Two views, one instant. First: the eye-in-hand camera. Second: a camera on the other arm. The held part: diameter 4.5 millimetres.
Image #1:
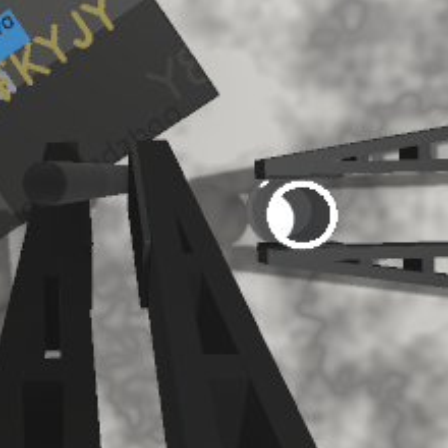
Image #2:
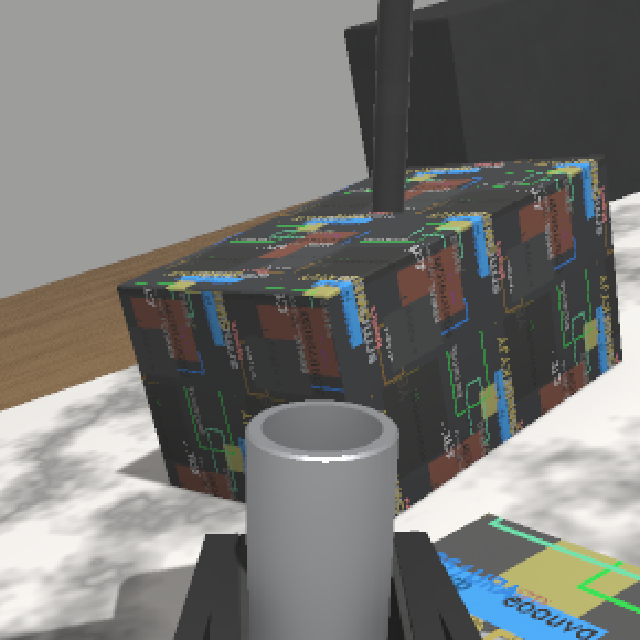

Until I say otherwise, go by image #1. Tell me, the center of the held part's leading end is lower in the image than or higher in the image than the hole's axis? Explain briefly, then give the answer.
Tip at (174, 176), hole at (302, 214)
Gap along the axis ≈ 17.9 mm
Pushed straight in, it lands at (171, 176)
Its miss has a component of 38.4 px toward the top of the picture
Scale that way ≈ 3.87 px/mm
Offset = 38.4 / 3.87 = 9.9 mm
So: higher

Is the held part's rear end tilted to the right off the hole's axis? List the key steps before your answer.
Tip at (174, 176)
50 mm back along its center line: (154, 177)
If it were straight, that would be at (184, 178)
The difference has a component of 30.2 px to the left
At about 5.11 px/mm, that's 30.2 / 5.11 = 5.9 mm
Its rear end leans asin(5.9 / 50) = 7° that way, so its tip points to the right
So: no

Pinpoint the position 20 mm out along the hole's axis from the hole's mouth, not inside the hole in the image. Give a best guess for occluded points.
(315, 218)

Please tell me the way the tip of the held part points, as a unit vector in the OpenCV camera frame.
[0.23, 0.03, 0.97]

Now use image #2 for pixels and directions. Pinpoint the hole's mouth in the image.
(322, 427)

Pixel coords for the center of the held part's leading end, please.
(387, 211)

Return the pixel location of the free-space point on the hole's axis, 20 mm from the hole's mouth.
(325, 259)

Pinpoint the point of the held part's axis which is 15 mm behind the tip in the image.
(392, 94)

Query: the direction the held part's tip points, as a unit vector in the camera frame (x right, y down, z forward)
[0.01, 0.93, 0.36]

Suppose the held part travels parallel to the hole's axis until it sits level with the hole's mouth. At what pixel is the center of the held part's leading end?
(381, 338)

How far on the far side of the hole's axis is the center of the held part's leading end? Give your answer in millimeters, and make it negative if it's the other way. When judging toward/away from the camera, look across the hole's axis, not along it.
+33.7
